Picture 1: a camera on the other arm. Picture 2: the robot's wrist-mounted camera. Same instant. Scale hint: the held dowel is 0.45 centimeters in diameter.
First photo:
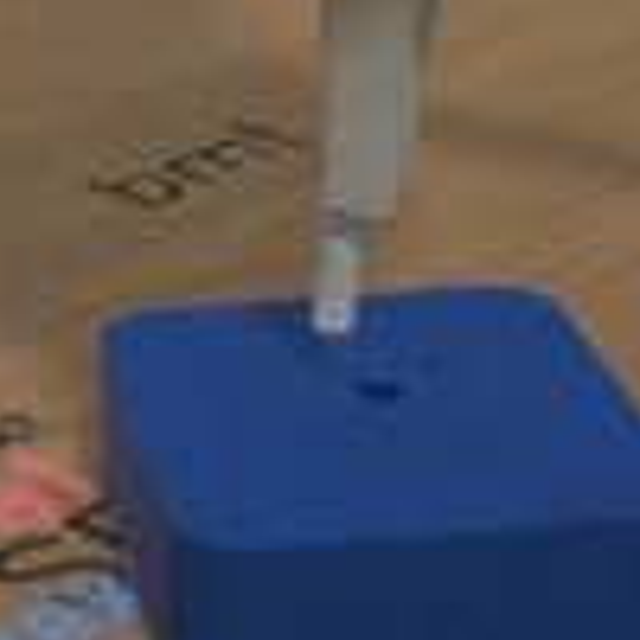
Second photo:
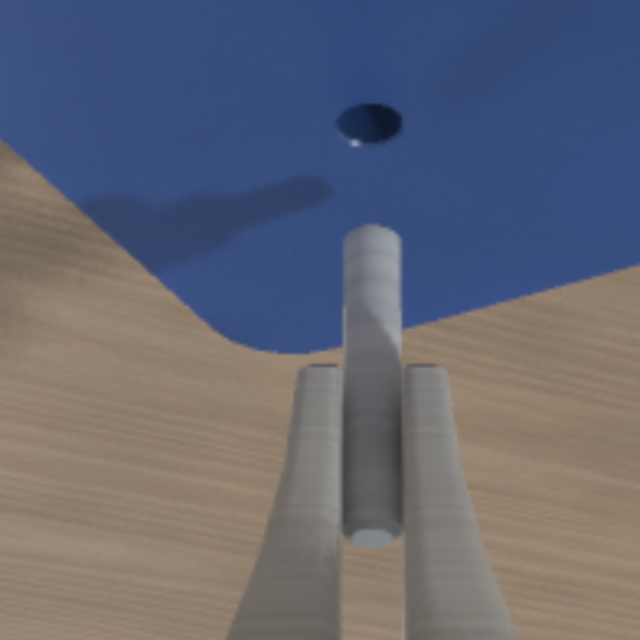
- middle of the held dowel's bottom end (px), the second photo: (372, 235)
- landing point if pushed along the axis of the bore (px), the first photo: (330, 385)
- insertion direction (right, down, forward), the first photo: [0.03, 0.84, 0.54]
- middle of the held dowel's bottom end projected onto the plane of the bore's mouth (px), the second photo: (370, 168)
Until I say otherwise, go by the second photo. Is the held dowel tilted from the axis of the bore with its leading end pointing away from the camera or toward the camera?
away
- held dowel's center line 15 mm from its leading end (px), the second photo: (372, 392)
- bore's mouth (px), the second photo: (370, 125)
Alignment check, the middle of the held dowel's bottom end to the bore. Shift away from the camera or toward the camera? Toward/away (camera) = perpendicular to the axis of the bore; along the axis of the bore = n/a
toward
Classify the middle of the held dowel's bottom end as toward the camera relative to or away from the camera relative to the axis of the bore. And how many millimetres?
away, 5.7 mm
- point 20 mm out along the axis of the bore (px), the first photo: (389, 227)
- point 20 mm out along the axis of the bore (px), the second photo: (374, 338)
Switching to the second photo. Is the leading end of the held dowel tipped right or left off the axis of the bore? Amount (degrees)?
right, 1°
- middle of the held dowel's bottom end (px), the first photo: (333, 331)
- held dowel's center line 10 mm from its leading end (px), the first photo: (340, 248)
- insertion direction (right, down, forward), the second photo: [-0.02, -0.86, 0.50]
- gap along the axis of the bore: 6.7 mm
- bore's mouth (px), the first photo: (379, 391)
